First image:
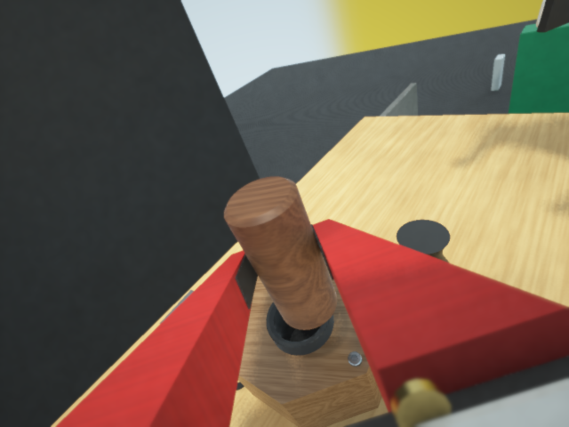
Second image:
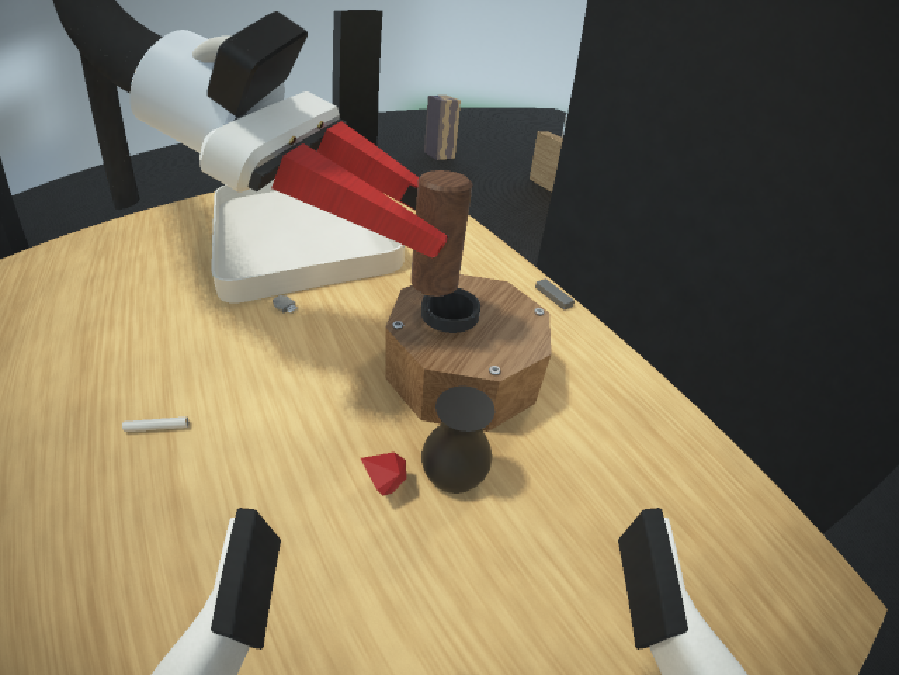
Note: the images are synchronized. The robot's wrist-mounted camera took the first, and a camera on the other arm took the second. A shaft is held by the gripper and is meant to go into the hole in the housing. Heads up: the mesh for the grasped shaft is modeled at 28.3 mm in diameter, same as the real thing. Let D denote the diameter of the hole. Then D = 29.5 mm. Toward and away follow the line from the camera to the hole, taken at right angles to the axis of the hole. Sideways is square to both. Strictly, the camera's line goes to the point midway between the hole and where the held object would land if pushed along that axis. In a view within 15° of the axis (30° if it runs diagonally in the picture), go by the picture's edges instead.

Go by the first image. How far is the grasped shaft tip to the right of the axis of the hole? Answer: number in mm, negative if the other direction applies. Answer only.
7.7

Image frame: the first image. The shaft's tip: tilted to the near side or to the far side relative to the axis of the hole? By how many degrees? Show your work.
If it were straight, the shaft would be seen about 36° from end-on
It's seen about 37° from end-on
Its upper end leans 37 - 36 = 1° to the far side, so its tip points to the near side
Final answer: near side, 1°

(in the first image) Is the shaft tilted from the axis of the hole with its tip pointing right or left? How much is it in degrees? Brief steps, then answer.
Tip at (309, 304)
50 mm back along its center line: (274, 230)
If it were straight, that would be at (275, 231)
The difference has a component of 0.4 px left
At about 2.59 px/mm, that's 0.4 / 2.59 = 0.2 mm
Its upper end leans asin(0.2 / 50) = 0° that way
Final answer: 0°

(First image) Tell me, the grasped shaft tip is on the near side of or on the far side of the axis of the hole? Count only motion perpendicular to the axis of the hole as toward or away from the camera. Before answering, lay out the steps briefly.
The first image: tip at (309, 304), hole at (297, 314)
The second image: tip at (434, 284), hole at (451, 303)
Let g be the gap along the axis, d the offset away from the first image's camera, and s the offset to the right in the first image
s ≈ 7.7 mm
In the first image it looks 0.9 mm out along the axis: 0.58 g + 0.81 d - 0.03 s = 0.9
In the second image it looks 9.9 mm out along the axis: 0.81 g + 0.04 d - 0.59 s = 9.9
Solving: g = 18.4 mm, d = -11.8 mm
Final answer: near side
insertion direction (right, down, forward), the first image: [0.31, 0.75, 0.58]
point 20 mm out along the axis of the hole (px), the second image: (454, 276)
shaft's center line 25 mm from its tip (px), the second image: (438, 247)
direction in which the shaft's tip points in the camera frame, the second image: [-0.11, 0.76, 0.64]
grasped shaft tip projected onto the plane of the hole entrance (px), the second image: (432, 309)
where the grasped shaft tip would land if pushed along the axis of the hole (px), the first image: (318, 324)
